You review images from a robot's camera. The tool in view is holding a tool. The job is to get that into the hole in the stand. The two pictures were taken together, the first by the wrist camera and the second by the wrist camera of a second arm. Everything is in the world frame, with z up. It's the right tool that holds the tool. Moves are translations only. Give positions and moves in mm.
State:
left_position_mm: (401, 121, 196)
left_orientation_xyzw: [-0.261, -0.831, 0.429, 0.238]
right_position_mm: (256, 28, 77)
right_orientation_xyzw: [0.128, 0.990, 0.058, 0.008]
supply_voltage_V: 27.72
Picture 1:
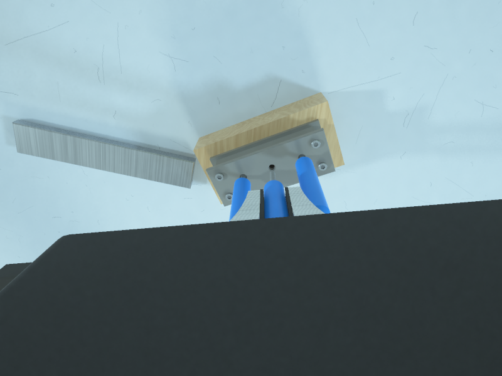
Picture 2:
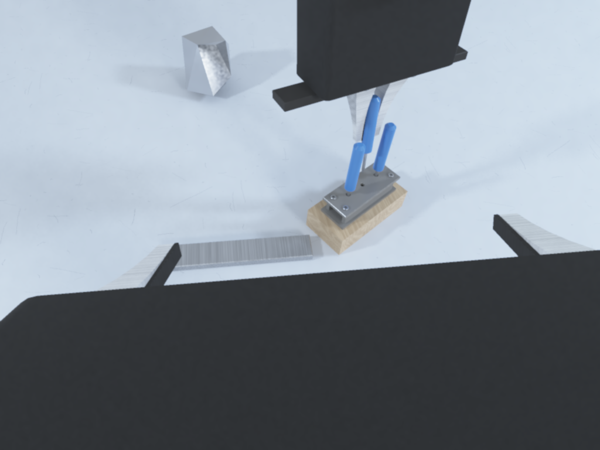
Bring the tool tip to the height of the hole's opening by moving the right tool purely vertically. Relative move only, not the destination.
(0, 0, -10)
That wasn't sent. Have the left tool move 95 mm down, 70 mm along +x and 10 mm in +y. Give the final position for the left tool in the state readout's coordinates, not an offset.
(471, 131, 101)
